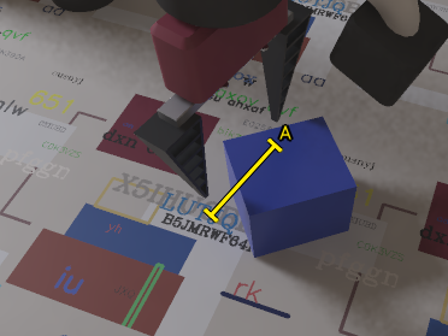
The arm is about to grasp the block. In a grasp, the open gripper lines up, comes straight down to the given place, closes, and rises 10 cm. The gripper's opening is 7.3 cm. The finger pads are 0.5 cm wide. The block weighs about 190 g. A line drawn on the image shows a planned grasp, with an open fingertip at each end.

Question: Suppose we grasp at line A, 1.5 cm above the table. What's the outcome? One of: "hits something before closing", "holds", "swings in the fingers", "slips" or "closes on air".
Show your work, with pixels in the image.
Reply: Open fingertips: (211, 215) and (274, 145)
Way in: clear.
The fingers overlap it by 3.7 cm from their tips.
They meet a corner or a slope.
That's too steep for friction to hold.
Answer: slips
